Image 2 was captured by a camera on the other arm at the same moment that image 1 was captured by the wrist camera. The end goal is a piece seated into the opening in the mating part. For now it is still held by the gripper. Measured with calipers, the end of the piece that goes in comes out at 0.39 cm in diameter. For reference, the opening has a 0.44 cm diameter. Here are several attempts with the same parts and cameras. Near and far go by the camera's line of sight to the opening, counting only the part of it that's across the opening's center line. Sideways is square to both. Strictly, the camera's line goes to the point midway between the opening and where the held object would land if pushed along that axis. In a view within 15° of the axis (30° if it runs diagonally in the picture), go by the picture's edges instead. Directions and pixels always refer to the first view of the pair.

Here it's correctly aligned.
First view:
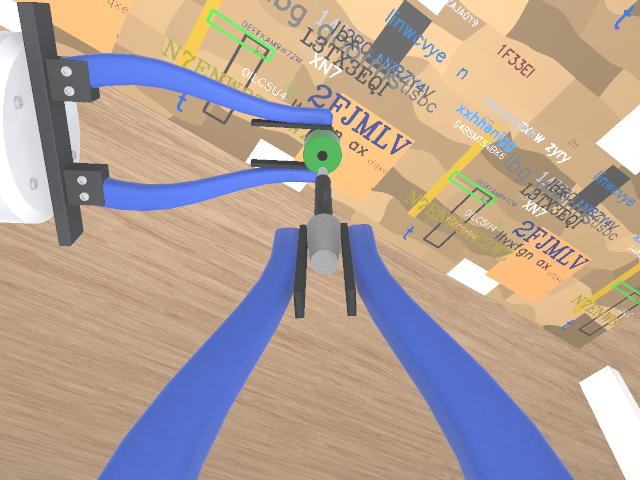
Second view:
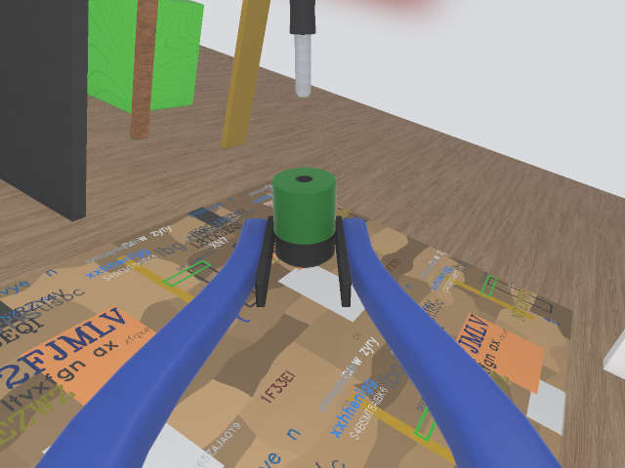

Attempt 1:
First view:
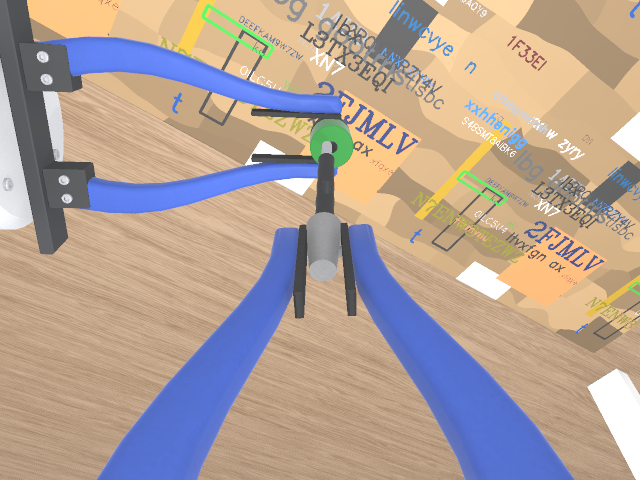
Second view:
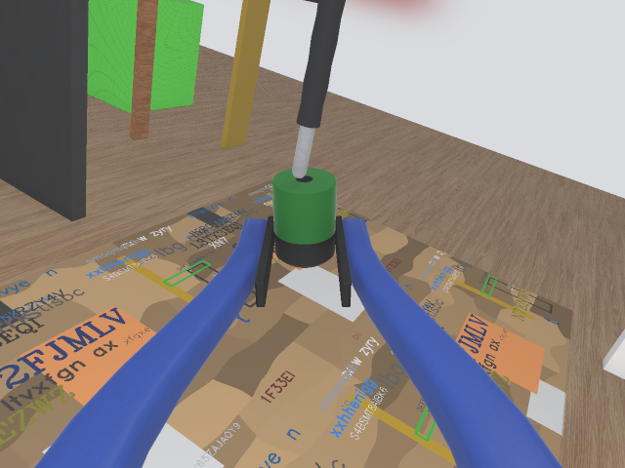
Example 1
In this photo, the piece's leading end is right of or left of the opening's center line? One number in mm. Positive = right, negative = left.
-2.0
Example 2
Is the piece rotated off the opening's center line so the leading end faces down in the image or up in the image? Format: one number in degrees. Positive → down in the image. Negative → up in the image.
-11
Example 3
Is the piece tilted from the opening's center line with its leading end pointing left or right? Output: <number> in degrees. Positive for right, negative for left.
2
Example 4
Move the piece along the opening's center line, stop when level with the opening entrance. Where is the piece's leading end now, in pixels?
(326, 143)

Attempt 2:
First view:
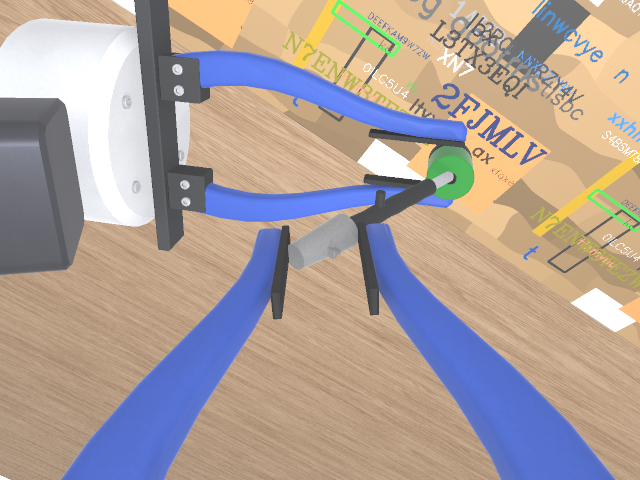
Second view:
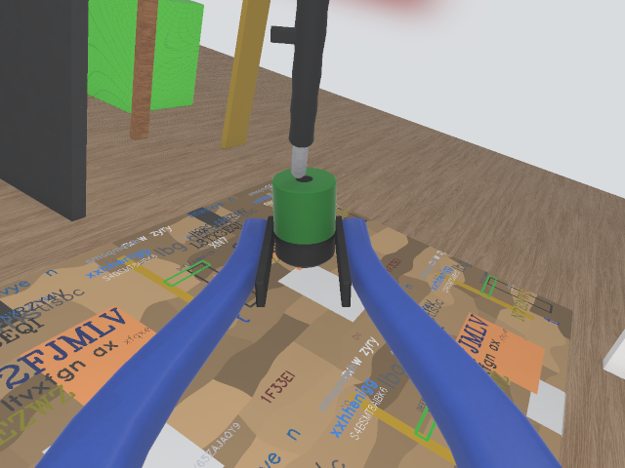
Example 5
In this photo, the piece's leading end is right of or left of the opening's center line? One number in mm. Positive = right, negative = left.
0.1
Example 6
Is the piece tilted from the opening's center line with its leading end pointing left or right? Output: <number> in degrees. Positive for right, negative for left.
31
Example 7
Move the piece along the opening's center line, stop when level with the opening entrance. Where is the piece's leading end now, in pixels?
(450, 174)

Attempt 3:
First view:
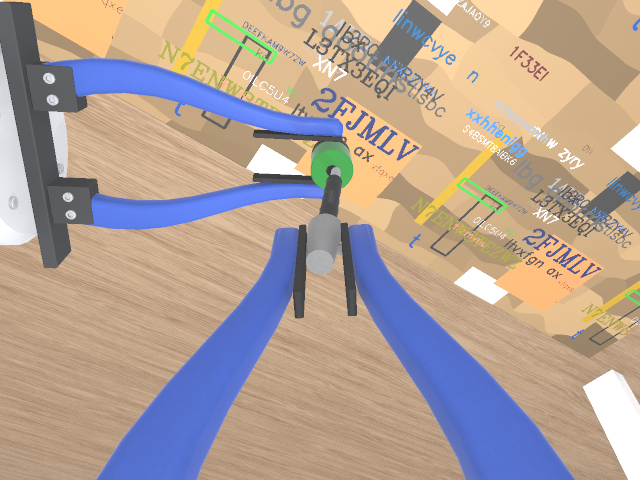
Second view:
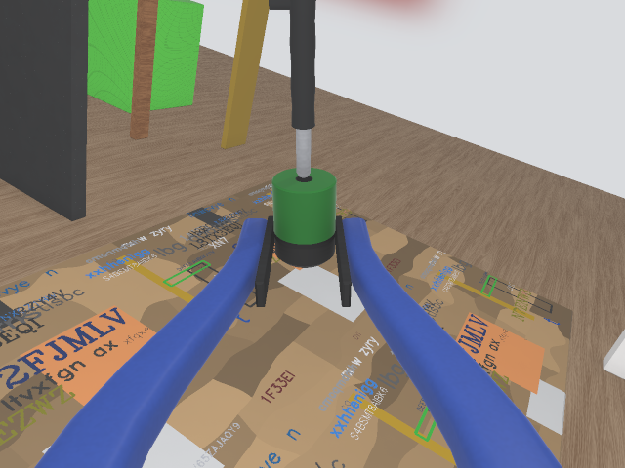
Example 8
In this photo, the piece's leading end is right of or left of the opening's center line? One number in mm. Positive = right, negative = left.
1.7
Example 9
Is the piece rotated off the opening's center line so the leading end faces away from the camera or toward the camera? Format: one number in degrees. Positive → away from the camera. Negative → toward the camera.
0
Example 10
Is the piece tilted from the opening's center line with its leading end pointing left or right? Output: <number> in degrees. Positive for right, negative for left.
5
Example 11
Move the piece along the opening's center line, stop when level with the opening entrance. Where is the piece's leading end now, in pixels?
(336, 170)

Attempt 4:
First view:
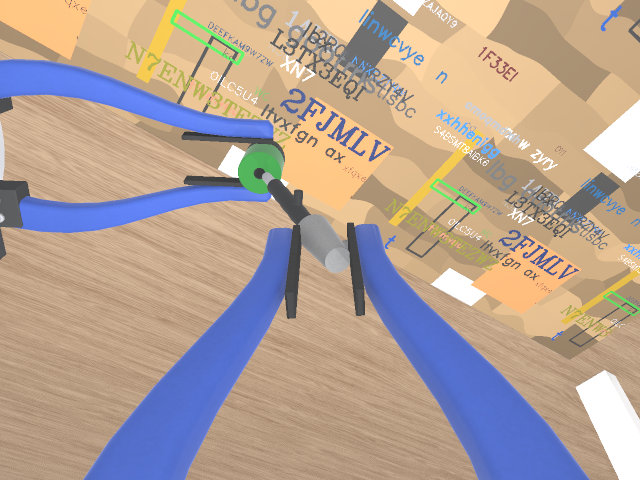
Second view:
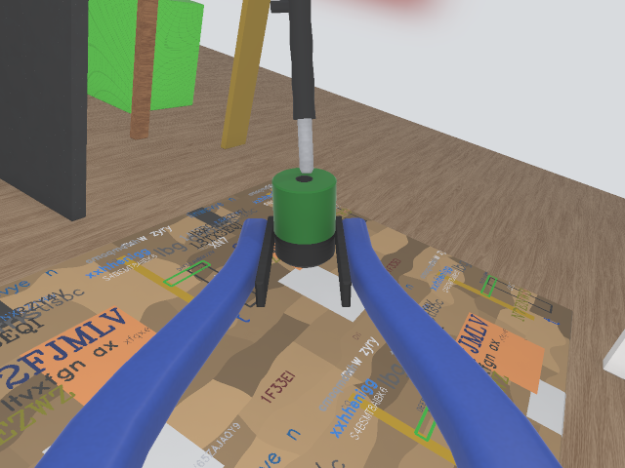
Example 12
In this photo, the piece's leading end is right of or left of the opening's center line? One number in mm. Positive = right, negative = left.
2.8
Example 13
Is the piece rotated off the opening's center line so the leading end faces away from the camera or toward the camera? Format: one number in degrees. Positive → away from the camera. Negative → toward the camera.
8
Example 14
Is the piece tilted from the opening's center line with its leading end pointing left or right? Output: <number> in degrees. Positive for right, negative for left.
-18
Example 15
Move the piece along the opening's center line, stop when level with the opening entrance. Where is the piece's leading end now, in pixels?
(266, 175)
